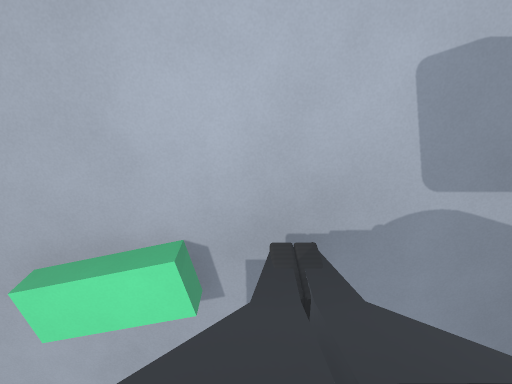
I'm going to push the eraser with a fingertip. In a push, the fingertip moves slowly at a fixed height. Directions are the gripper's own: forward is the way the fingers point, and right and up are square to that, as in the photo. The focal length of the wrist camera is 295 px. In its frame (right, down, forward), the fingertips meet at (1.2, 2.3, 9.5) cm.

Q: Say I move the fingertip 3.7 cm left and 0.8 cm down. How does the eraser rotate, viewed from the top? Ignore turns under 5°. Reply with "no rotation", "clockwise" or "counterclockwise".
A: no rotation

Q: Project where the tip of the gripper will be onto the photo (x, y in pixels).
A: (180, 283)

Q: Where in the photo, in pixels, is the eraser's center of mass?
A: (112, 292)

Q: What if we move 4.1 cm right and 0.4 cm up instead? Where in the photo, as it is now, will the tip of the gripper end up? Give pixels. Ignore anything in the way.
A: (423, 250)
